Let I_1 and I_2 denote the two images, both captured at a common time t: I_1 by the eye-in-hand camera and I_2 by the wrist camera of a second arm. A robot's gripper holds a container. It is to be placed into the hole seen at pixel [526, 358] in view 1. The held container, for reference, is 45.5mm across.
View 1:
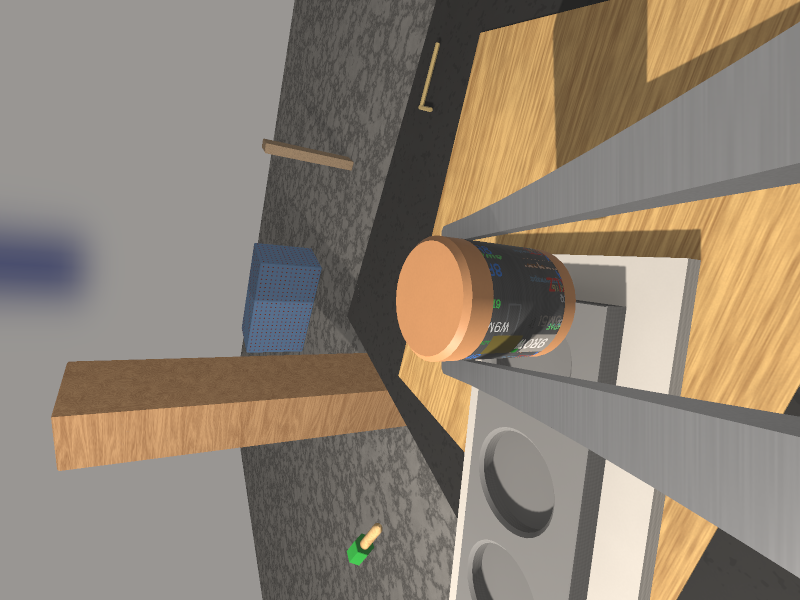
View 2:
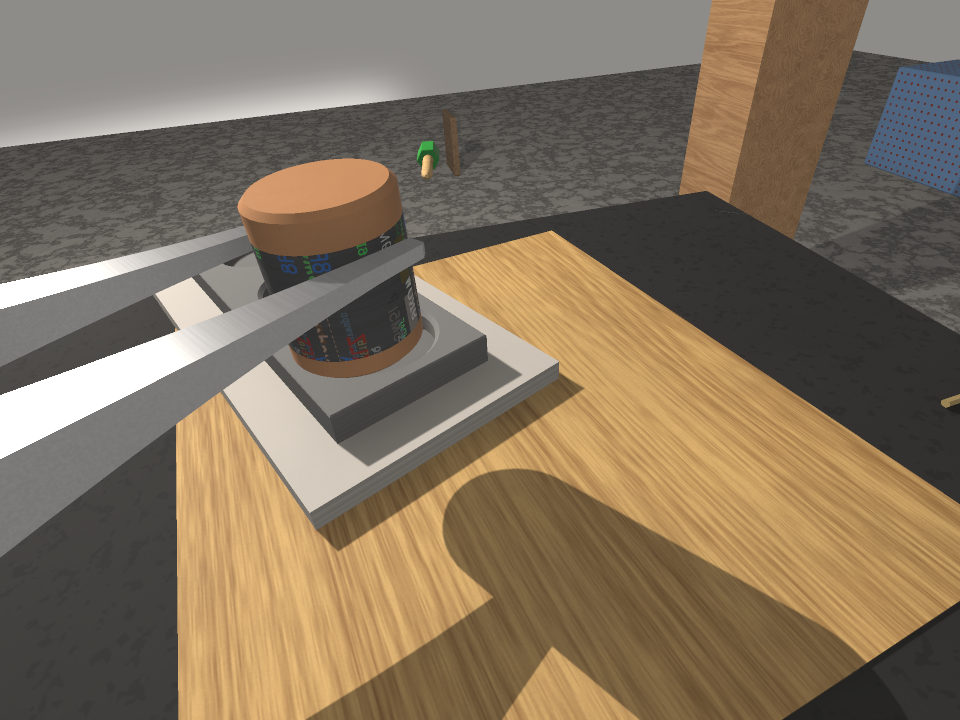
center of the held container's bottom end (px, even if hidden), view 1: (532, 302)
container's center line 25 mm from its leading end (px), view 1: (488, 301)
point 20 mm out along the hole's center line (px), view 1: (497, 360)
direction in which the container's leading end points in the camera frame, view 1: [0.85, 0.03, 0.52]
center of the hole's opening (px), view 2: (377, 335)
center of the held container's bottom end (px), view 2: (359, 339)
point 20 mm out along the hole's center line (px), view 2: (369, 295)
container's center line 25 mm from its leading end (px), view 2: (342, 276)
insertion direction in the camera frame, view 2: [0.06, 0.80, 0.60]
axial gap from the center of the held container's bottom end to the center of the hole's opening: 24 mm
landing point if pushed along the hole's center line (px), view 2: (371, 391)
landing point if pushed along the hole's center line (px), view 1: (569, 304)
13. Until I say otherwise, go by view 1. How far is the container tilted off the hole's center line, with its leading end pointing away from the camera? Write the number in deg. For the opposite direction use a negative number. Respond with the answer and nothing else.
2
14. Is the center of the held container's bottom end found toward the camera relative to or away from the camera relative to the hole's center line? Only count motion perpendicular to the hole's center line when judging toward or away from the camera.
toward
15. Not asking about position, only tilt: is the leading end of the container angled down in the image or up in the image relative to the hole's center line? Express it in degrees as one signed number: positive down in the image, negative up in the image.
0
